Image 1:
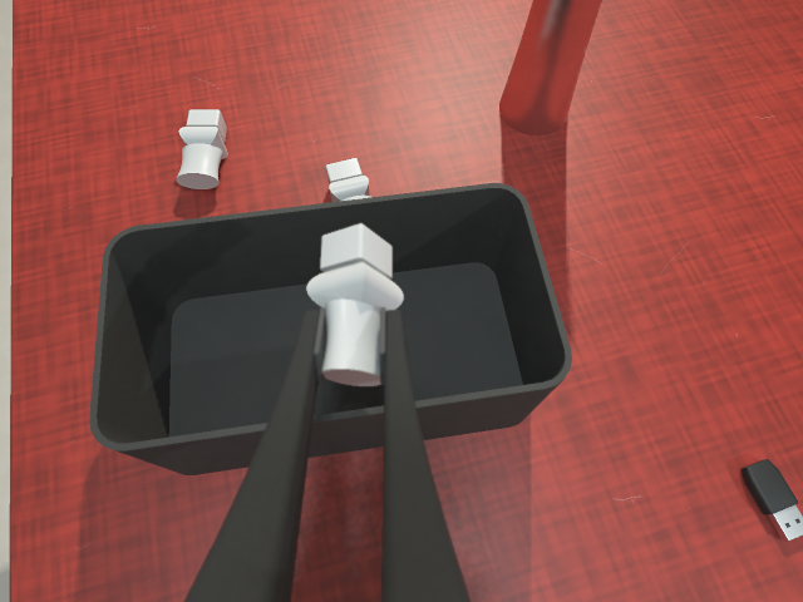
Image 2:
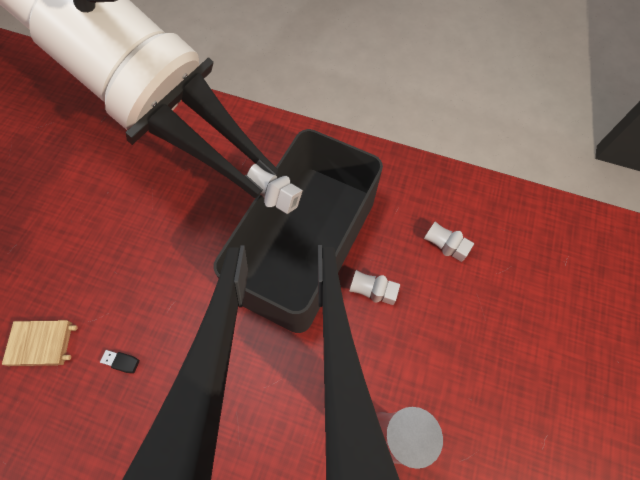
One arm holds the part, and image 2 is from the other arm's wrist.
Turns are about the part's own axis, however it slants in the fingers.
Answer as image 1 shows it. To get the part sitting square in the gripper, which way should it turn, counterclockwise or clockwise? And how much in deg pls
Clockwise, 31°
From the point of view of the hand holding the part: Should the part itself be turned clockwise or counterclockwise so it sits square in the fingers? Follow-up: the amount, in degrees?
Clockwise, 31°
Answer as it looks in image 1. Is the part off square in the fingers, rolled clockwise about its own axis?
No
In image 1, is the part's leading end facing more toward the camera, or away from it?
Away
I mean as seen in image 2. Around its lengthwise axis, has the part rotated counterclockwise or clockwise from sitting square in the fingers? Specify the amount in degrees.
Clockwise, 31°
